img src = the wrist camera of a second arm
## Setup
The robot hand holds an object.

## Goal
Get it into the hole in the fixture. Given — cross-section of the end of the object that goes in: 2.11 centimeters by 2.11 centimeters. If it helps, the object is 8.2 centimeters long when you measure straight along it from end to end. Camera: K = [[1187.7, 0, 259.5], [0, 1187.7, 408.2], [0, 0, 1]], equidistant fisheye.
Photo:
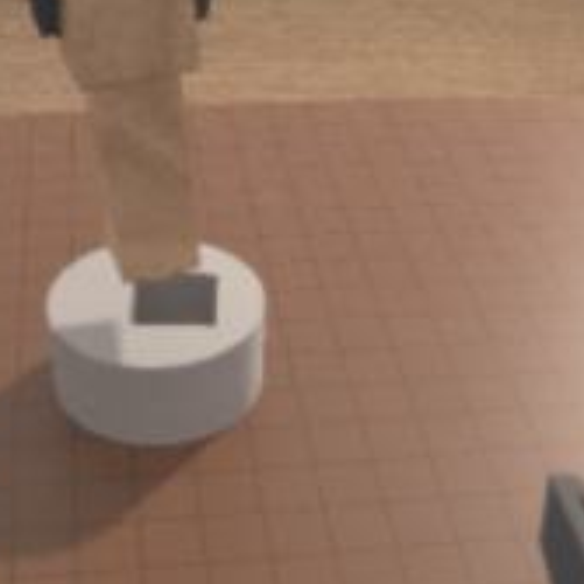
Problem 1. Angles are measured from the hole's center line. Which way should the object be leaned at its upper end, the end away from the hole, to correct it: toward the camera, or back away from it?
Toward the camera
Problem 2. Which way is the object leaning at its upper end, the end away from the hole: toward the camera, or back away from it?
Back away from it
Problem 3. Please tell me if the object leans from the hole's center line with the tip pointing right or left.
right
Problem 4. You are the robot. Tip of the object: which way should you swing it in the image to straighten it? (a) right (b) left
b
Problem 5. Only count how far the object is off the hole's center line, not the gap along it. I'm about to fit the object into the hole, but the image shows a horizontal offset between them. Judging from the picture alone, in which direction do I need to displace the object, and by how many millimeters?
Right, 4.8 mm.
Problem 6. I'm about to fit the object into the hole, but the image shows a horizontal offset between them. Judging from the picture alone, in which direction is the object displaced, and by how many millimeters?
Left, 4.8 mm.
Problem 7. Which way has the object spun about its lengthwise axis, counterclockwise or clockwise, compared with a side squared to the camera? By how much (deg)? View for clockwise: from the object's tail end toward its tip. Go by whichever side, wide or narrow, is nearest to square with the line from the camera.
9° counterclockwise
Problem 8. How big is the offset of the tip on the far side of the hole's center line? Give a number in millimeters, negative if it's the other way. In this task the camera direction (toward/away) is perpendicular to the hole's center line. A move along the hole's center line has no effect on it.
-1.3
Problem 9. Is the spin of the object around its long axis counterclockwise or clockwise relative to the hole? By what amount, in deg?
18° counterclockwise
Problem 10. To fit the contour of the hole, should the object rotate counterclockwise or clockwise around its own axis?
clockwise
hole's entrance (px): [173, 298]
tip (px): [154, 261]
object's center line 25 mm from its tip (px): [143, 177]
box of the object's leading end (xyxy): [113, 239, 196, 285]
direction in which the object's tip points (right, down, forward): [0.07, 0.80, 0.60]
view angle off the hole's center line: 54°
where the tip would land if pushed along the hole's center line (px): [155, 301]
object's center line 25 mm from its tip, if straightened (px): [151, 180]
